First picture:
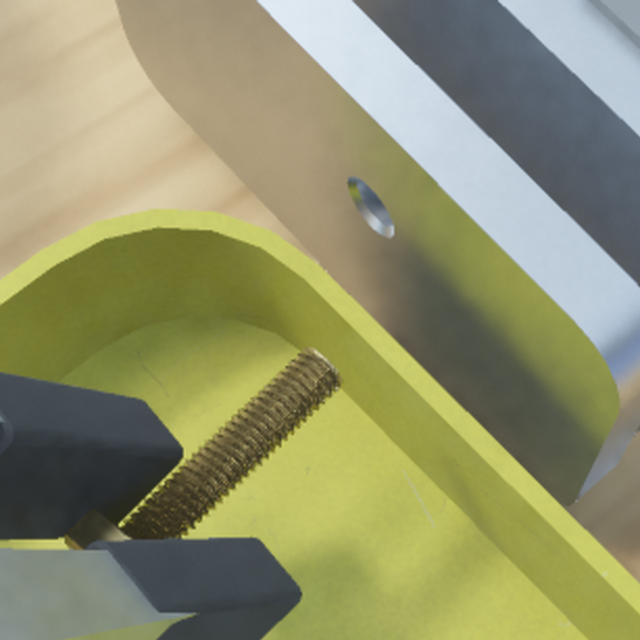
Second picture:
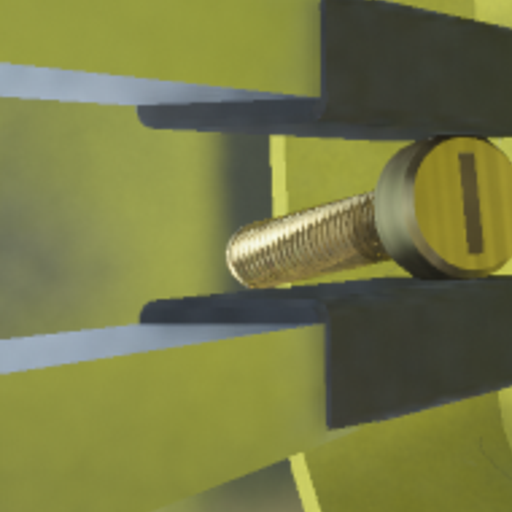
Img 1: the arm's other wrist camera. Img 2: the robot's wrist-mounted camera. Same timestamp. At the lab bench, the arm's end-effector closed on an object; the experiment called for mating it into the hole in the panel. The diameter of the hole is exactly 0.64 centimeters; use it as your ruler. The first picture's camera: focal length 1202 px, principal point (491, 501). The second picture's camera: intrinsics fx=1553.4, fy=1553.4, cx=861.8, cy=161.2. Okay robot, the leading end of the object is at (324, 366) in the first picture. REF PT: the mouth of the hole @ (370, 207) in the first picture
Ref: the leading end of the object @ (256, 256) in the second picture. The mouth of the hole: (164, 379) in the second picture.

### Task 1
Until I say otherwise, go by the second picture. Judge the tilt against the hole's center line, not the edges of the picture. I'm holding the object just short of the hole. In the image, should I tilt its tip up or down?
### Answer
Up
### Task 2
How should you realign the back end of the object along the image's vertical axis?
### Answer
Tilt it down
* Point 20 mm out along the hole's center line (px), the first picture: (230, 310)
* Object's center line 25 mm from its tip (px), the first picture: (153, 529)
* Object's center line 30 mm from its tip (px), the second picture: (455, 207)
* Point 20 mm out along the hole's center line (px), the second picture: (274, 386)
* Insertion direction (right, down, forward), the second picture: [-0.77, 0.06, 0.64]
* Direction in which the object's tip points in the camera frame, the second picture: [-0.76, 0.17, 0.63]
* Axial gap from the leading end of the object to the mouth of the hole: 16.4 mm
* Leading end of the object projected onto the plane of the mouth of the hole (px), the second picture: (167, 260)
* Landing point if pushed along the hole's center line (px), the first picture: (437, 279)
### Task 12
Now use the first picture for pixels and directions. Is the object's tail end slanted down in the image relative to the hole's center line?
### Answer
Yes
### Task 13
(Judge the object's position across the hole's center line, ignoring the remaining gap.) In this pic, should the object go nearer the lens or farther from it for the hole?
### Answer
Farther
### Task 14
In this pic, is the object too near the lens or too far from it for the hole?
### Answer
Too near
